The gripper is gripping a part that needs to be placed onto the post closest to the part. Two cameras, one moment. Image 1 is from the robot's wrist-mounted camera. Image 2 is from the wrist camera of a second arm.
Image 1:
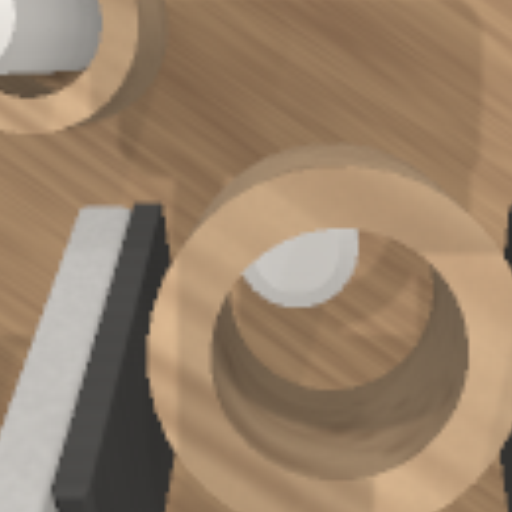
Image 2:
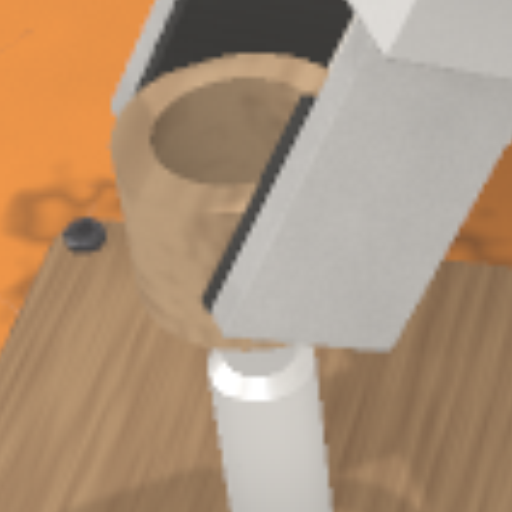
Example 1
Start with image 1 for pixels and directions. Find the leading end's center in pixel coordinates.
(332, 291)
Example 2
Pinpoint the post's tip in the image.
(296, 251)
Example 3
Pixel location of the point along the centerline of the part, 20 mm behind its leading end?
(340, 352)
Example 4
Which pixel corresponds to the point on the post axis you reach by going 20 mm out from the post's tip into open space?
(282, 296)
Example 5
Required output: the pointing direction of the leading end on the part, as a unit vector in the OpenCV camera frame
[-0.05, -0.10, 0.99]
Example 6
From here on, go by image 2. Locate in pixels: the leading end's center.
(257, 268)
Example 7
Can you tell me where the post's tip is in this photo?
(259, 350)
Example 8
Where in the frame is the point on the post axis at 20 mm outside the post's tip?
(243, 229)
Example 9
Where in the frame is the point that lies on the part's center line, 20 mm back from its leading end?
(237, 136)
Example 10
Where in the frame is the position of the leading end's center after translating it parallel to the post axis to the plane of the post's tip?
(264, 323)
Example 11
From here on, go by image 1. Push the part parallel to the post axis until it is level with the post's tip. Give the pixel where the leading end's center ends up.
(334, 270)
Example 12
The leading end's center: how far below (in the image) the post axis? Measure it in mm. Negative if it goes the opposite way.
+2.1
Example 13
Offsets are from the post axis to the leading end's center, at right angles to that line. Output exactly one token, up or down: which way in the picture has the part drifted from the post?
down
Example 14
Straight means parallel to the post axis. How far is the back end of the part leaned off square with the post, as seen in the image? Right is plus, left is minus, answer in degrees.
3.0°
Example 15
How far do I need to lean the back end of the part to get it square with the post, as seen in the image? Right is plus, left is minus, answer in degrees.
-3.0°
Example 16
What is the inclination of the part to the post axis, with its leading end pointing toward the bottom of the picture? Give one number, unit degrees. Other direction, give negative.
0.0
